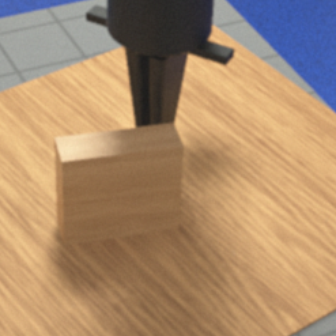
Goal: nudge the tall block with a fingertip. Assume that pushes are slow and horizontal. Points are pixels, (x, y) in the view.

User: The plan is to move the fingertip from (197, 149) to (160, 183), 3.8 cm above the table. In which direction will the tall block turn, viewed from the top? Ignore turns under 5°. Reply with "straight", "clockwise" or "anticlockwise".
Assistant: clockwise
